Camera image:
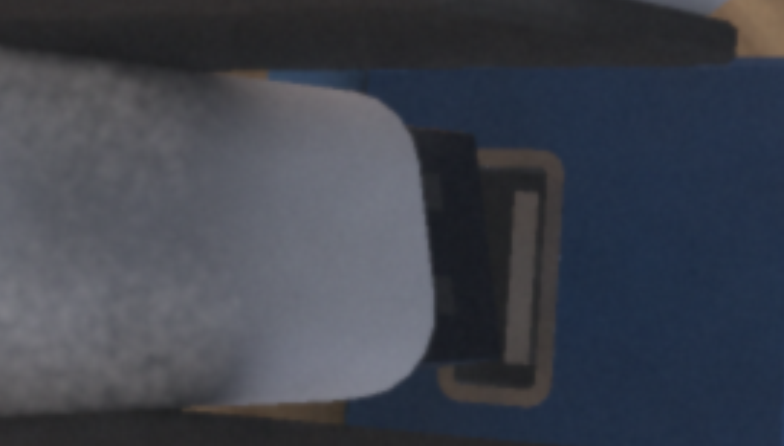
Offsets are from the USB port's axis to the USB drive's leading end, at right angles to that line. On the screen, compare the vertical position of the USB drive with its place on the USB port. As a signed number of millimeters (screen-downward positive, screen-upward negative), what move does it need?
+1 mm
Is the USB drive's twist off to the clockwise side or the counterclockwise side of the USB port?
counterclockwise
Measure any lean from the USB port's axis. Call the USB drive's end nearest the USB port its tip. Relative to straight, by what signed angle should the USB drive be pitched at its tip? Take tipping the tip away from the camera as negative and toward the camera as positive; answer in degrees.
-2°
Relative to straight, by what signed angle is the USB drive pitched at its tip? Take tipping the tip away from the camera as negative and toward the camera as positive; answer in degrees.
+2°
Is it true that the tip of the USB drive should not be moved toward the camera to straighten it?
Yes
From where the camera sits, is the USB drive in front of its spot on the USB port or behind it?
in front
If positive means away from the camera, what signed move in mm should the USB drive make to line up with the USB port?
+1 mm
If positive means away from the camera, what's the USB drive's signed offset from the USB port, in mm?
-1 mm
